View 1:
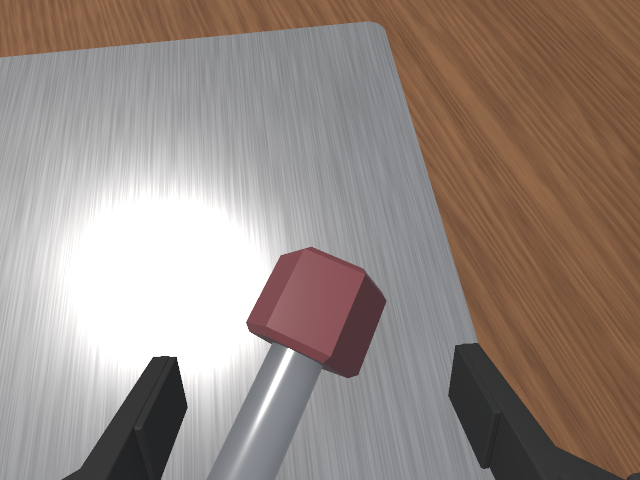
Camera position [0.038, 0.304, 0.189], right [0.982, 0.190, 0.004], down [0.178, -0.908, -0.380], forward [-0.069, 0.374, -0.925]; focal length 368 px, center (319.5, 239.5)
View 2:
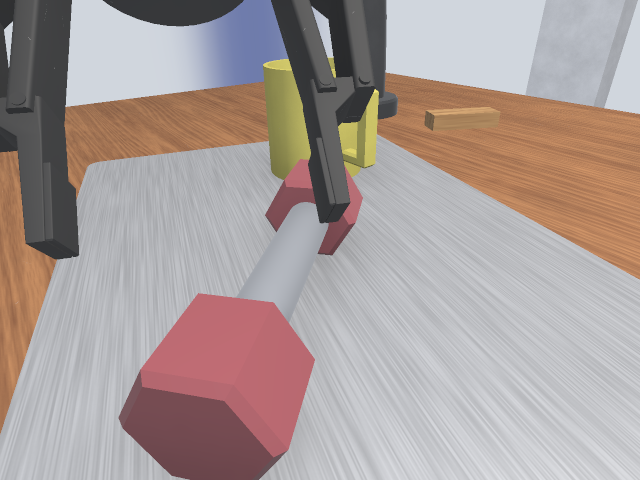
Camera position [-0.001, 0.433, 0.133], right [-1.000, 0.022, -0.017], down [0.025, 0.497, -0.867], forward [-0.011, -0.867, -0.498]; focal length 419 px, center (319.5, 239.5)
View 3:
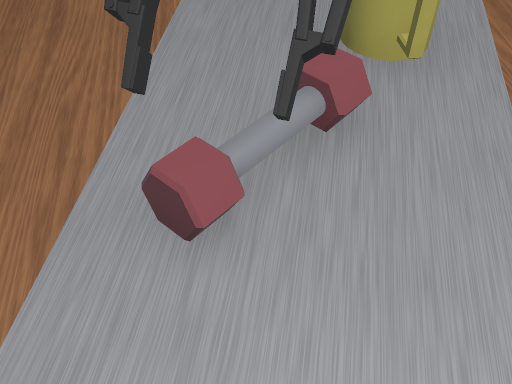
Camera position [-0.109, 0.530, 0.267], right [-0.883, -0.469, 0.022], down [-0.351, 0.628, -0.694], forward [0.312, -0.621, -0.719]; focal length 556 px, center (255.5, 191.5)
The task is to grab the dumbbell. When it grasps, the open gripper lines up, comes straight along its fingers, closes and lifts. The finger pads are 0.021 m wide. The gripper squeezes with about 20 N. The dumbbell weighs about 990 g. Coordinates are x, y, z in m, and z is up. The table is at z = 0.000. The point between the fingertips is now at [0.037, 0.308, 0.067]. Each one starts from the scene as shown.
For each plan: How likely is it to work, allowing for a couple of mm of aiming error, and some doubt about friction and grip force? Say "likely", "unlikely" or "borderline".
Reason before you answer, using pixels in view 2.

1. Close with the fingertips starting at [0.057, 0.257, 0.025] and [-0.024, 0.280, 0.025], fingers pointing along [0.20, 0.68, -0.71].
Open fingertips: [199, 256] and [368, 279]
Their height above the table: 0.025 m
Way in: clear.
The fingers overlap it by 0.025 m from their tips.
Width at the pads: 0.024 m
Once gripped, the pads press on it about 5° from head-on.
Weight: about 990 g
Center of mass: [283, 269]
The pads can hold that.
Answer: likely

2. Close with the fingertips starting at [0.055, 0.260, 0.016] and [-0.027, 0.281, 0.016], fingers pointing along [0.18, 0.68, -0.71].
Open fingertips: [205, 273] and [374, 296]
Their height above the table: 0.016 m
Way in: clear.
The fingers overlap it by 0.037 m from their tips.
Width at the pads: 0.024 m
Once gripped, the pads press on it head-on.
Weight: about 990 g
Center of mass: [283, 269]
The pads can hold that.
Answer: likely

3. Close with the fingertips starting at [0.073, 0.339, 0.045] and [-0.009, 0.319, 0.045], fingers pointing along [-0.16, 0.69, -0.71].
Open fingertips: [71, 345] and [341, 297]
Their height above the table: 0.045 m
Way in: clear.
The fingers overlap it by 0.010 m from their tips.
They meet a corner or a slope.
That's too steep for friction to hold.
Answer: unlikely

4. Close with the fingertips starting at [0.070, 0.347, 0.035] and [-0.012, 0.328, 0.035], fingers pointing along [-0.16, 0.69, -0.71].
Open fingertips: [78, 391] and [351, 337]
Their height above the table: 0.035 m
Way in: clear.
The fingers overlap it by 0.024 m from their tips.
They meet a corner or a slope.
That's too steep for friction to hold.
Answer: unlikely

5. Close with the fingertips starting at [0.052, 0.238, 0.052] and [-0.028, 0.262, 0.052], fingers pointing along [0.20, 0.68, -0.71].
Open fingertips: [207, 189] and [375, 205]
Their height above the table: 0.052 m
Way in: clear.
Between the pads: nothing. They close 0.014 m to the side of it.
Answer: unlikely
